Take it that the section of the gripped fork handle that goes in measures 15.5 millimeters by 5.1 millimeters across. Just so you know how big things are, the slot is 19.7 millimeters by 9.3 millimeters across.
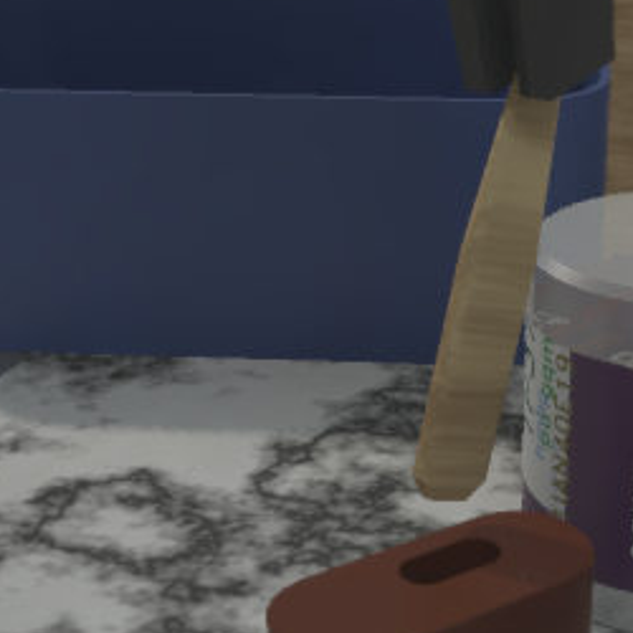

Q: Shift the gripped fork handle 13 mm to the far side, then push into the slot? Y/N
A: No. That move goes the wrong way. Swing the gripped fork handle's upper end 12.6 deg left and 13.0 deg to the near side, pivoting on its leading end. Move the gripped fork handle 13 mm to the near side. Then push it straight in.

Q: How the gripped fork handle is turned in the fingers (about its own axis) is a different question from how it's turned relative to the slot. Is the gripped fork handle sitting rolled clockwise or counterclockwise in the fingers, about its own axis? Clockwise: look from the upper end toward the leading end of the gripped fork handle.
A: Clockwise
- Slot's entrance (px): (450, 560)
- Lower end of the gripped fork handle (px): (444, 498)
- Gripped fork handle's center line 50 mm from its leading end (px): (506, 223)
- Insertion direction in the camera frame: [0.00, 0.88, 0.47]
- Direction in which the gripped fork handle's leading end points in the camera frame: [-0.22, 0.94, 0.25]
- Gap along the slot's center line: 5 mm
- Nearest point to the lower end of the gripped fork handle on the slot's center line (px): (450, 533)
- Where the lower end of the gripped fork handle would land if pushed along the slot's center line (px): (444, 524)
